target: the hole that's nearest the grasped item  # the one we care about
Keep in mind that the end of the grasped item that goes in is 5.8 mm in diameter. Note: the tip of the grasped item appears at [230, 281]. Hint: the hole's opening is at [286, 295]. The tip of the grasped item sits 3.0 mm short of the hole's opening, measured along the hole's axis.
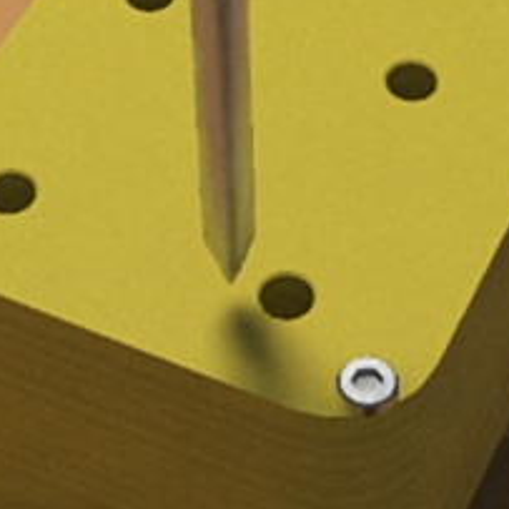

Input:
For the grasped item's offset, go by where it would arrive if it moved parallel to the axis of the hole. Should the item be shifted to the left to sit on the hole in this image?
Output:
No
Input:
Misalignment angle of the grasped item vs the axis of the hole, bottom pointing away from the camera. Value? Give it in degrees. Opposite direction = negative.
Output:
0
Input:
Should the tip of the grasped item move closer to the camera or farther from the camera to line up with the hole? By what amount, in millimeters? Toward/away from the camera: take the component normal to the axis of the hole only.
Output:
0 mm
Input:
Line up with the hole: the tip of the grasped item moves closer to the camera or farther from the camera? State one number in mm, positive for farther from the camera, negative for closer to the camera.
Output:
0
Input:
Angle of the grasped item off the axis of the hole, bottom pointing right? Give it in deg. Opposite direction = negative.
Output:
0
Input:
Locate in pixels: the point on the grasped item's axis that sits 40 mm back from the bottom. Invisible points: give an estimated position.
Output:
[220, 34]
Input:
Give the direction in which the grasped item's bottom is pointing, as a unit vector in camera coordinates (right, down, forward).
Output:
[0.02, 0.69, 0.73]
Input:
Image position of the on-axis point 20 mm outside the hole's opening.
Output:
[285, 181]
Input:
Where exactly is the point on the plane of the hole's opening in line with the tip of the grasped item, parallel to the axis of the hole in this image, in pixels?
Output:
[231, 298]
